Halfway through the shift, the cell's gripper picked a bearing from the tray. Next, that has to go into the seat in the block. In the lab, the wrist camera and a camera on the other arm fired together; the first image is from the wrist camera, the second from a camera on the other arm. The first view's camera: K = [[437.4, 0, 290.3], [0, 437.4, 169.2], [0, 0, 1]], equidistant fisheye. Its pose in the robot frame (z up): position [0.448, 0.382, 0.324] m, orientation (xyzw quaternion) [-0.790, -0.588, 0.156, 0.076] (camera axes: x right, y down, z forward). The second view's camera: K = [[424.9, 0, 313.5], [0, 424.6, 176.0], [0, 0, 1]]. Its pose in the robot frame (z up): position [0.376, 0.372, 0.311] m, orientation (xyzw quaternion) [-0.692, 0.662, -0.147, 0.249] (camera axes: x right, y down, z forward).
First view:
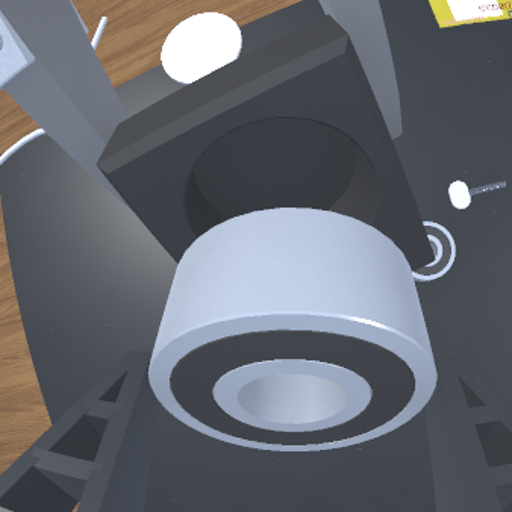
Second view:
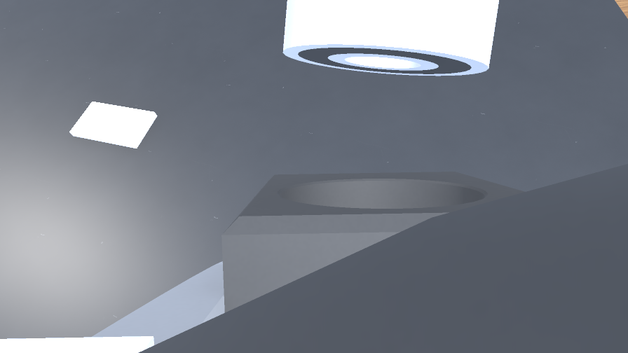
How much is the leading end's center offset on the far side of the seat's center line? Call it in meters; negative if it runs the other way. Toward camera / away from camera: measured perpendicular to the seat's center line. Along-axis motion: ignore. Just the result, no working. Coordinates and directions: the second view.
0.0010

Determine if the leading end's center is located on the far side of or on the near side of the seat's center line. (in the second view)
Far side

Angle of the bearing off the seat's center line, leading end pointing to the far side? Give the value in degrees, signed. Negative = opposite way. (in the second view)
1

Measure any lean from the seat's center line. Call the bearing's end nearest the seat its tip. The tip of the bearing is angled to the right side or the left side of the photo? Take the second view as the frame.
It is angled to the left side.

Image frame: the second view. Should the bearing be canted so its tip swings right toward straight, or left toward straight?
Right

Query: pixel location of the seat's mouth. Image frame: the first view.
(282, 207)

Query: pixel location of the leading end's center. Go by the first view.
(293, 303)

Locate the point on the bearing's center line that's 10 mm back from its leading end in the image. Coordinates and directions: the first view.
(293, 351)

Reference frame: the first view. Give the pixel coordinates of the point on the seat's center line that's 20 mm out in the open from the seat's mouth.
(292, 272)

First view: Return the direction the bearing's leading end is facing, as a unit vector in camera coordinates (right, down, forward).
[0.02, -0.53, 0.85]

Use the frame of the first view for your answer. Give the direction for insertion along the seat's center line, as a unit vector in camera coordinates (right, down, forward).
[-0.10, -0.51, 0.85]

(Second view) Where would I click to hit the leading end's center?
(382, 62)

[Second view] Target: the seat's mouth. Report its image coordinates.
(378, 190)

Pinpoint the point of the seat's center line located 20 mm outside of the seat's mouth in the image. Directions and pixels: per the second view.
(378, 94)

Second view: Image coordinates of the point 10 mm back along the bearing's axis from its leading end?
(388, 12)

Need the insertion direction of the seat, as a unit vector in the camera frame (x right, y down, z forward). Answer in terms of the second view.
[0.02, 0.99, 0.11]

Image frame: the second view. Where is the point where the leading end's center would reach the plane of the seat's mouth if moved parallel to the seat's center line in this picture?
(382, 189)

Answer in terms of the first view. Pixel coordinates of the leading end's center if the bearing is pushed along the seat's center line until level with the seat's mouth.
(280, 212)

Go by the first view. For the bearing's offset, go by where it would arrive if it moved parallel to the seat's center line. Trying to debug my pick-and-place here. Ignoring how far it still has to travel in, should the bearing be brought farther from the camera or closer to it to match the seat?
Closer

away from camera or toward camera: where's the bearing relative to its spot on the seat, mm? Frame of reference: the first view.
away from camera, 1.2 mm
